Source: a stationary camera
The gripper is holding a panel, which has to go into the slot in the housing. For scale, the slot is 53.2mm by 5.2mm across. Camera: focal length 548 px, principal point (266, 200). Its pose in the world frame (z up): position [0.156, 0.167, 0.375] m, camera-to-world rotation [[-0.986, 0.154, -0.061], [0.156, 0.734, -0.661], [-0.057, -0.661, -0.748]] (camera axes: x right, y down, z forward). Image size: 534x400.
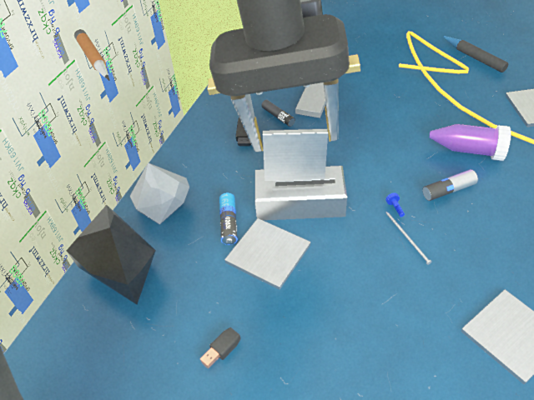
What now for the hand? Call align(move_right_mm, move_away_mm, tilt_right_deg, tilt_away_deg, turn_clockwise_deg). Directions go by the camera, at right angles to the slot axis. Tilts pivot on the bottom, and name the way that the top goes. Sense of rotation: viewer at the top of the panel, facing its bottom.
align(9.3, 0.4, -2, 0, 0)
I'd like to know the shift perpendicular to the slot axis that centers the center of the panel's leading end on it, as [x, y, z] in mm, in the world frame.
[-9.2, 1.3, 0.0]
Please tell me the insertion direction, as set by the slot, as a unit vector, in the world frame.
[0.00, 0.00, -1.00]
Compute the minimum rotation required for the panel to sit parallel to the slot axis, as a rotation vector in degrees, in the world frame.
[0, 2, 0]
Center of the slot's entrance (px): (305, 182)
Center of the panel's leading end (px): (294, 178)
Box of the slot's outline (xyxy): [275, 178, 335, 185]
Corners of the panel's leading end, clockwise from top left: (264, 177), (324, 175), (324, 179), (264, 181)
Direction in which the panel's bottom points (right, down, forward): [0.03, 0.66, 0.75]
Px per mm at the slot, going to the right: 1.1
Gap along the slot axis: 6 mm
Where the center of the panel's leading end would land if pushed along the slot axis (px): (294, 183)
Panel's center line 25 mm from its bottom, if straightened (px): (294, 158)
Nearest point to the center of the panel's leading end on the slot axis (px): (305, 177)
